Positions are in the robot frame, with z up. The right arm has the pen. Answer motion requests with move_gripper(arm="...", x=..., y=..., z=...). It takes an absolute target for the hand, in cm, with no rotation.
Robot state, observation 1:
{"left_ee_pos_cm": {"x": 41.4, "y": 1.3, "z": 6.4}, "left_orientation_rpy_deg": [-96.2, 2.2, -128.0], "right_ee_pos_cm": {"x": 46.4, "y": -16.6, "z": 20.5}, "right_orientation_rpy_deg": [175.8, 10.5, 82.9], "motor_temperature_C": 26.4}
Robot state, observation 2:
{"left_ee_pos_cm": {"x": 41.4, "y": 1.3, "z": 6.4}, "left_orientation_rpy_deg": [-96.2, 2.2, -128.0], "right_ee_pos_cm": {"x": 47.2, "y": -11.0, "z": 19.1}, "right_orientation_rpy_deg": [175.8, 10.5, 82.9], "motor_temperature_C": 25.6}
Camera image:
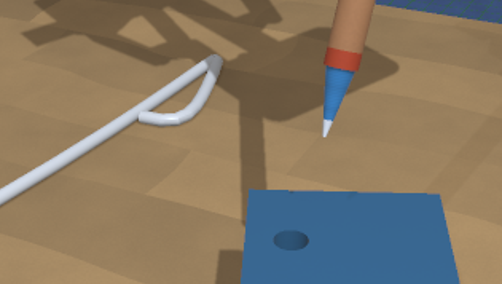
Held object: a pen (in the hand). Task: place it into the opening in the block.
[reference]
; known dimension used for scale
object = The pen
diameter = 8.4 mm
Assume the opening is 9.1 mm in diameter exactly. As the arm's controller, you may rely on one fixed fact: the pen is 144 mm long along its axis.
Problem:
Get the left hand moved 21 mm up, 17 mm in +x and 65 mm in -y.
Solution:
move_gripper(arm="left", x=43.1, y=-5.2, z=8.5)

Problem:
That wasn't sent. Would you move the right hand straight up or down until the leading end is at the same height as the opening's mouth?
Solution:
move_gripper(arm="right", x=47.2, y=-11.0, z=16.4)

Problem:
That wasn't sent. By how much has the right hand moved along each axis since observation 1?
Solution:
{"x": 0.8, "y": 5.6, "z": -1.4}

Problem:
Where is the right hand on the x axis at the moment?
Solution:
47.2 cm
